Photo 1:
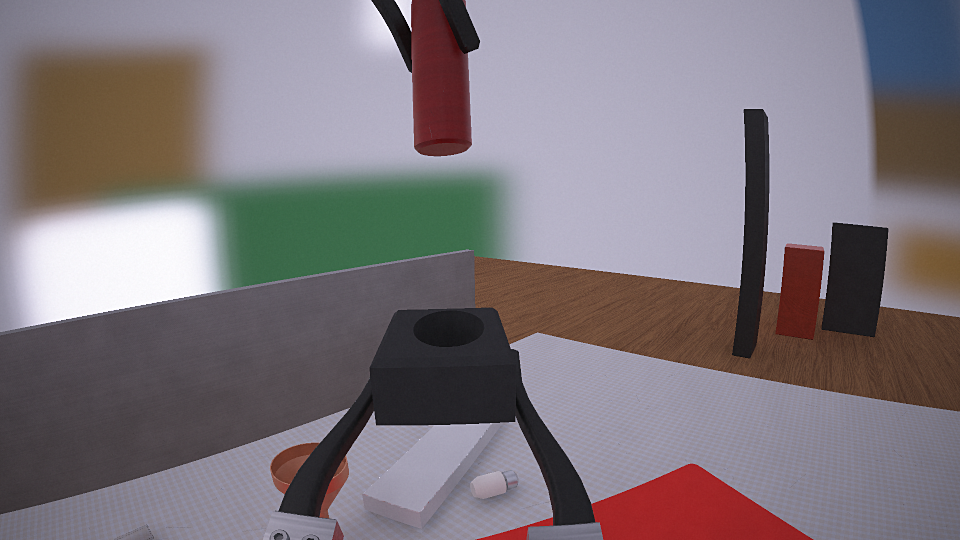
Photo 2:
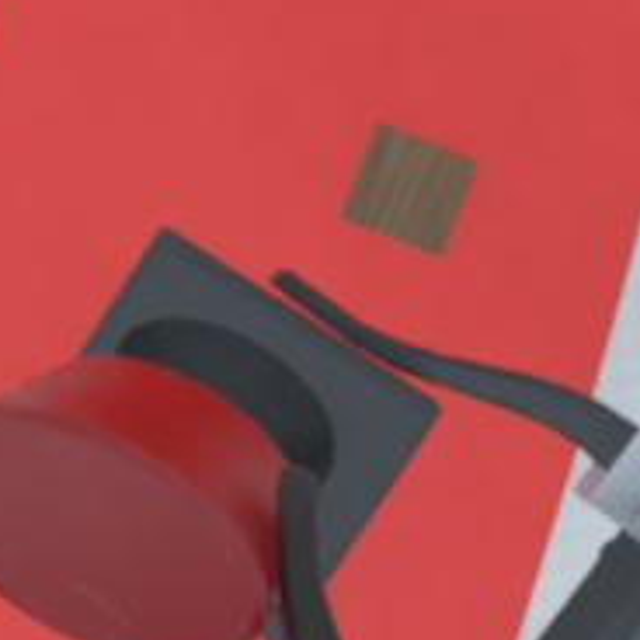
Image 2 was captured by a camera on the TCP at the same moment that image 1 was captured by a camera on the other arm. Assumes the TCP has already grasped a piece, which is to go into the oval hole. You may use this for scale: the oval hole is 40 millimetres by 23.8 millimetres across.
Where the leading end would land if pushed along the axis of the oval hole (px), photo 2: (197, 395)
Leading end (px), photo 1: (443, 150)
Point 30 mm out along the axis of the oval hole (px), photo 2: (214, 437)
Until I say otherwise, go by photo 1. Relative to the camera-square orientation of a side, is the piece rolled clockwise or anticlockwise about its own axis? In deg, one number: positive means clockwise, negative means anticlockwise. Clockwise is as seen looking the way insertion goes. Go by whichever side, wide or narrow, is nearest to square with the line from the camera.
-3
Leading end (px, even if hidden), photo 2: (168, 451)
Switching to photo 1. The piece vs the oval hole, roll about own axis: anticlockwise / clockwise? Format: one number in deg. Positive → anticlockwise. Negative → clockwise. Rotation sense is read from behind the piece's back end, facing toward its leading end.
4
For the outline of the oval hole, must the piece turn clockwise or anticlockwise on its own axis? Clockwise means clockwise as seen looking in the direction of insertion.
Clockwise
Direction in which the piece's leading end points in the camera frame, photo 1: [0.04, 0.99, 0.14]
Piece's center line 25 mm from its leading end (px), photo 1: (440, 78)
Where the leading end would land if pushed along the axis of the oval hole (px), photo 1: (447, 322)
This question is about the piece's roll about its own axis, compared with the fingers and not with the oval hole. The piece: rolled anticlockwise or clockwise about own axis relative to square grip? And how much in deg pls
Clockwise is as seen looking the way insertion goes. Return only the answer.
28° clockwise
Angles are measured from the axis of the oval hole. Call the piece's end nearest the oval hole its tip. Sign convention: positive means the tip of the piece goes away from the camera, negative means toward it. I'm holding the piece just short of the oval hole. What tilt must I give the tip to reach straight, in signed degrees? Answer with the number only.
3
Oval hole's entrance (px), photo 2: (224, 410)
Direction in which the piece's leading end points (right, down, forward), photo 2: [0.11, 0.03, 0.99]
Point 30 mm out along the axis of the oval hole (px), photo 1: (445, 237)
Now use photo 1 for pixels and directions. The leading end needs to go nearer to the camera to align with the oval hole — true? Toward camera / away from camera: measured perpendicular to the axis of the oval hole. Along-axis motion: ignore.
Yes
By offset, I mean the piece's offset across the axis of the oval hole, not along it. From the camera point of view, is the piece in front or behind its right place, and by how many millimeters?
Behind, 4.9 mm
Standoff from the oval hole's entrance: 58.6 mm
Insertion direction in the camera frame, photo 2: [0.06, 0.02, 1.00]
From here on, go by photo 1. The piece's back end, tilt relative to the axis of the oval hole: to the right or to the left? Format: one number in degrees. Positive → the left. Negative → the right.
1
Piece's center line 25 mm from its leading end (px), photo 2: (137, 485)
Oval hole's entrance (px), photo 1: (448, 326)
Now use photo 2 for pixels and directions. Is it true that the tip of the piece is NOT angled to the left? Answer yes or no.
yes
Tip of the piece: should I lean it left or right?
Left.
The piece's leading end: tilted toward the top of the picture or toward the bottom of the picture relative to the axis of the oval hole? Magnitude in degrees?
0°
